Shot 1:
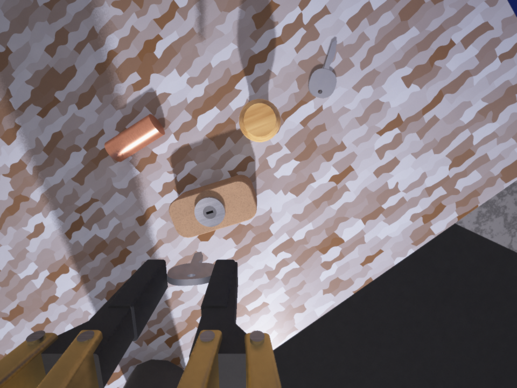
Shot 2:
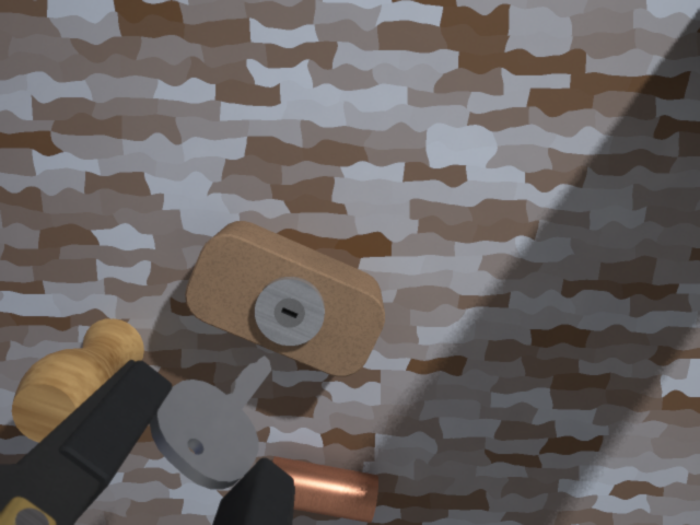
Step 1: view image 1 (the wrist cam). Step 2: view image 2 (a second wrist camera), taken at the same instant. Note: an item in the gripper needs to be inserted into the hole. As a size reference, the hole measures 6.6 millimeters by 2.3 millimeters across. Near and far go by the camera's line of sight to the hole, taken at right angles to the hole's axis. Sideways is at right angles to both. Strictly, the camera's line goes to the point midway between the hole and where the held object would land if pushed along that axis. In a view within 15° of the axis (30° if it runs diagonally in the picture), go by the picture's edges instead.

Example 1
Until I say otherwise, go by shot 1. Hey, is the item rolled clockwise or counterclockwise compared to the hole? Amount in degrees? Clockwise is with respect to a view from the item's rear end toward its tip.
clockwise, 18 degrees
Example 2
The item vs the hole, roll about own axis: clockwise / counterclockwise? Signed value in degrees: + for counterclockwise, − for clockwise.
-18
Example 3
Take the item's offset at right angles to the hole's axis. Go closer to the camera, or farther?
Closer.
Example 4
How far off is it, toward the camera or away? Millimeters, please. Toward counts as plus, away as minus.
-2.8 mm
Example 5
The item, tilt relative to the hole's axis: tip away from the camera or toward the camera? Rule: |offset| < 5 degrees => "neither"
away
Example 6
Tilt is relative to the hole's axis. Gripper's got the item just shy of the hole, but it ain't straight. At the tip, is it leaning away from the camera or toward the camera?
Away
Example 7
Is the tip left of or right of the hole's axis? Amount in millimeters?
right, 8.3 mm
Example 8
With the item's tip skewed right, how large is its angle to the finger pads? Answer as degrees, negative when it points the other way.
-7
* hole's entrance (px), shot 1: [209, 212]
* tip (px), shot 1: [200, 253]
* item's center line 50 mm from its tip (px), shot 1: [190, 282]
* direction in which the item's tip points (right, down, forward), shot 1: [-0.12, -0.05, 0.99]
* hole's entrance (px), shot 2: [289, 312]
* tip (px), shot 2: [264, 360]
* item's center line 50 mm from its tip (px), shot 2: [181, 463]
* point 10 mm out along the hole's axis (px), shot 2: [287, 321]
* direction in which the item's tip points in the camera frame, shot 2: [0.21, -0.28, 0.94]
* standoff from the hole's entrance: 69.9 mm
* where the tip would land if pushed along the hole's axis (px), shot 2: [288, 291]
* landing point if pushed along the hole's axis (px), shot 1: [216, 219]
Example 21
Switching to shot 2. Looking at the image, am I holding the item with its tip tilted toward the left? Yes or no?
No
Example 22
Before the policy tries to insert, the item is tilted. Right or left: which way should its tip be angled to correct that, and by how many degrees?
Left, 11 degrees
